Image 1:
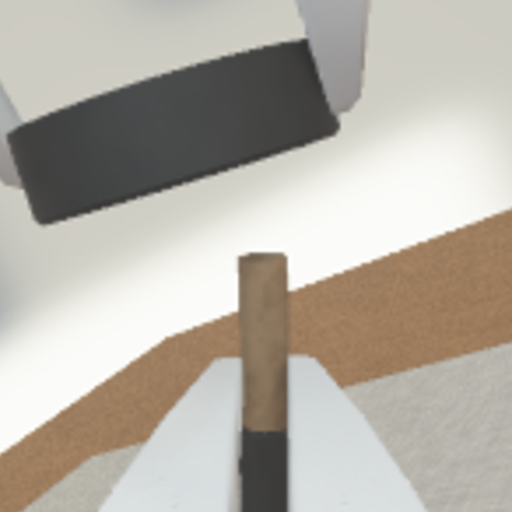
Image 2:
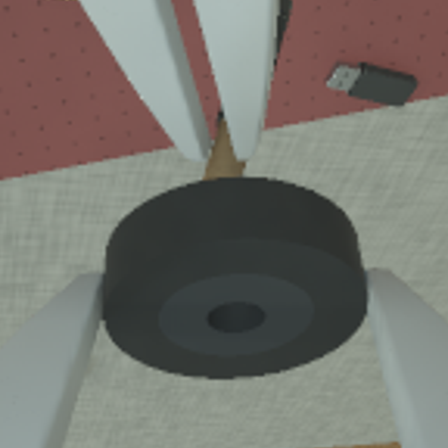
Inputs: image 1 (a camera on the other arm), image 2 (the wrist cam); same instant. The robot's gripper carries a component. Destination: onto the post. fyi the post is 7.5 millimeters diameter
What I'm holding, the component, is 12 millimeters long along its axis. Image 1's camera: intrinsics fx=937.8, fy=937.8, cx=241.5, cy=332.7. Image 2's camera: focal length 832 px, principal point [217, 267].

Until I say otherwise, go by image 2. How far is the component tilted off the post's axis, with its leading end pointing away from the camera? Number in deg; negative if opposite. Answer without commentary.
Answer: +3

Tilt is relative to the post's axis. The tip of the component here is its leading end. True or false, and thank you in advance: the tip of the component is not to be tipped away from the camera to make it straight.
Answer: True

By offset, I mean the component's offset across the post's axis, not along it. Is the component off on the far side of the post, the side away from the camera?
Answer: No

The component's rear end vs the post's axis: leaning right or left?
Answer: right

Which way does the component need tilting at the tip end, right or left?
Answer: Right
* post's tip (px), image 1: [262, 256]
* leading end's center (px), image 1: [189, 179]
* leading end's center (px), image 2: [231, 256]
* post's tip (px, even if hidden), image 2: [208, 227]
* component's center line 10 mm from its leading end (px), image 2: [235, 306]
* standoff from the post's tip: 12.2 mm
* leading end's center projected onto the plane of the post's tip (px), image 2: [245, 201]
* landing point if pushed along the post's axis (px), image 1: [193, 268]

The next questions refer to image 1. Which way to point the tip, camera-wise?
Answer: Away from the camera.

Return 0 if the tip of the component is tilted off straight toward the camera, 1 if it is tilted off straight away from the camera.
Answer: 0
